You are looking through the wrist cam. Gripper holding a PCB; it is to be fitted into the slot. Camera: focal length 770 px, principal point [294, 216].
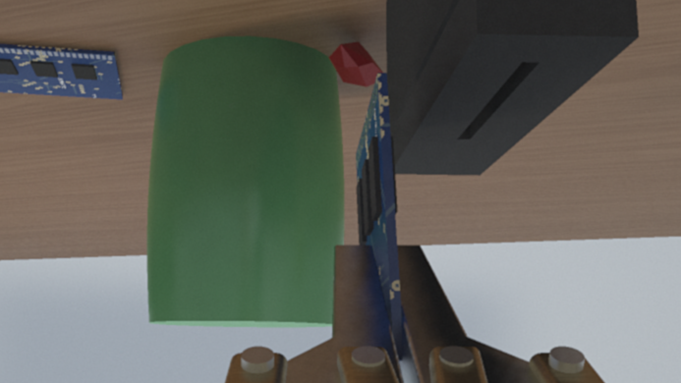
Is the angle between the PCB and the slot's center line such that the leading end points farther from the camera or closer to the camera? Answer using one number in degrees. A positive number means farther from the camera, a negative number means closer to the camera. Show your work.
If it were straight, the PCB would be seen about 73° from end-on
It's seen about 71° from end-on
Its tail end leans 73 - 71 = 2° closer to the camera, so its leading end points farther from the camera
So: 2
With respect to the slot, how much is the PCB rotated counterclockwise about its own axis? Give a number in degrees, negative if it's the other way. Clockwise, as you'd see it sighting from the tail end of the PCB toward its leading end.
1
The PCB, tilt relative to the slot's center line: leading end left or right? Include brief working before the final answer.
Leading end at [368, 119]
20 mm back along its center line: [374, 216]
If it were straight, that would be at [369, 217]
The difference has a component of 5.2 px right
At about 5.13 px/mm, that's 5.2 / 5.13 = 1.0 mm
Its tail end leans asin(1.0 / 20) = 3° that way, so its leading end points left
So: Left
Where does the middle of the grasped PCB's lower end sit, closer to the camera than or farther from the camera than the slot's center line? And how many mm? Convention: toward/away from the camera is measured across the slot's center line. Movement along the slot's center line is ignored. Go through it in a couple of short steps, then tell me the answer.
Leading end at [368, 119], slot at [491, 106]
Gap along the axis ≈ 3.0 mm
Pushed straight in, it lands at [368, 104]
Its miss has a component of 7.8 px closer to the camera
Scale that way ≈ 1.53 px/mm
Offset = 7.8 / 1.53 = 5.1 mm
So: 5.1 mm closer
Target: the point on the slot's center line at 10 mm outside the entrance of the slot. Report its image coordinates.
[493, 155]
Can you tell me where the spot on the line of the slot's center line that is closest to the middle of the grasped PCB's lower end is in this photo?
[492, 121]
